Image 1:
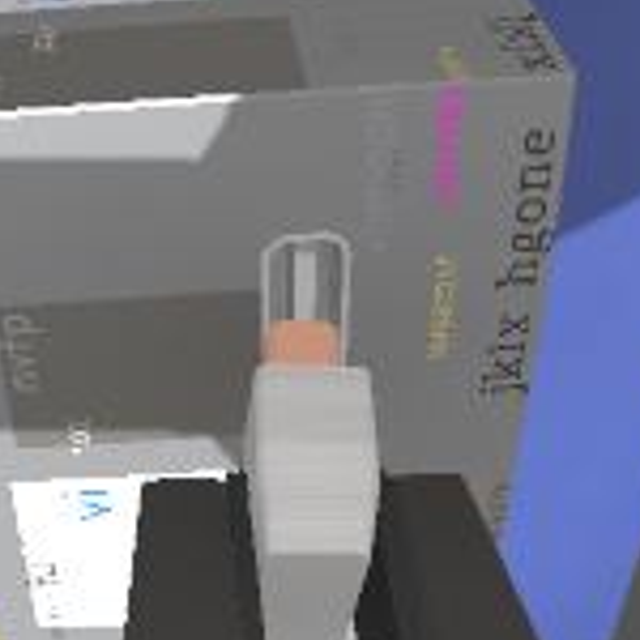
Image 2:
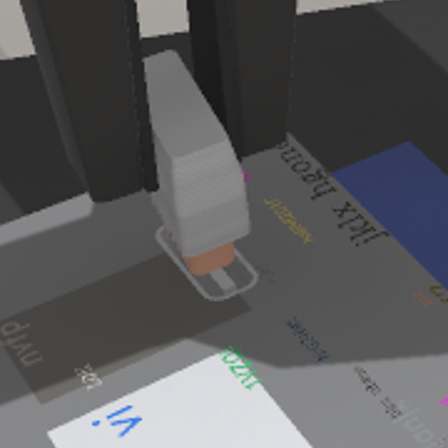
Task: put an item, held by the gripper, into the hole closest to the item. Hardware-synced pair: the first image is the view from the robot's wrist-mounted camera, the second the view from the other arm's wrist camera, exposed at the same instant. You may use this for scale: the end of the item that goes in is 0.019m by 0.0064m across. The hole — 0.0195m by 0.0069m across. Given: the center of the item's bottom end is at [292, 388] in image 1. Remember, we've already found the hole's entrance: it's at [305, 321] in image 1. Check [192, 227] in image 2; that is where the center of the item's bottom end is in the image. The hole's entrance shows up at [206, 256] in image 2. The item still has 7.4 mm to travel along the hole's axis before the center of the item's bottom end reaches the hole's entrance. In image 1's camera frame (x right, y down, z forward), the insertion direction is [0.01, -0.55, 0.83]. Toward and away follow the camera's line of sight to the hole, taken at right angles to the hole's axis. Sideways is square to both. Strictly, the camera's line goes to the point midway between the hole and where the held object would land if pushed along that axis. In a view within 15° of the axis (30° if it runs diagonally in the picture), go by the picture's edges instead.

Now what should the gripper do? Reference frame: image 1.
Swing the item's rear end 5° right and 6° toward the camera, pivoting on its leading end. Turn it 5° counterclockwise, as seen from its rear end. Move the item 2.4 mm right and 1.3 mm toward the camera. Then guide it straight in.

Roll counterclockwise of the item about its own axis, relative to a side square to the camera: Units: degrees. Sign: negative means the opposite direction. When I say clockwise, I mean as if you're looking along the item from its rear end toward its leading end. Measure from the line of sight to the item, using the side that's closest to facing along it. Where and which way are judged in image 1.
-8

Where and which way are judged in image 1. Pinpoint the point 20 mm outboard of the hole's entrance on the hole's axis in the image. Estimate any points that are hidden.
[334, 472]

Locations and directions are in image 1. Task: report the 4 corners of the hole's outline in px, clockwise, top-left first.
[269, 242], [344, 237], [337, 392], [269, 398]

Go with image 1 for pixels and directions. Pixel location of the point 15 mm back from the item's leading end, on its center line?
[297, 523]

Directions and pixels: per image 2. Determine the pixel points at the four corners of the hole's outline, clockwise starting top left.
[155, 231], [199, 213], [258, 281], [213, 301]

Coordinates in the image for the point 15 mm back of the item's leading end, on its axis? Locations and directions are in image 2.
[180, 153]

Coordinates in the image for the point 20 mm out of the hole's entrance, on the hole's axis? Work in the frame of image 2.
[193, 146]

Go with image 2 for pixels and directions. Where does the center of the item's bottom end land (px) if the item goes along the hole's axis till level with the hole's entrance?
[197, 267]

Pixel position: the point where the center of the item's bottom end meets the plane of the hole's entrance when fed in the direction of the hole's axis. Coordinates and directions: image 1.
[283, 336]

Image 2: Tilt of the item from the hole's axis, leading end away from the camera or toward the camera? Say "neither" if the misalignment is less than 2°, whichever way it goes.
away

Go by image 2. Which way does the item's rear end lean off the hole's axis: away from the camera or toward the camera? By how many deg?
8° toward
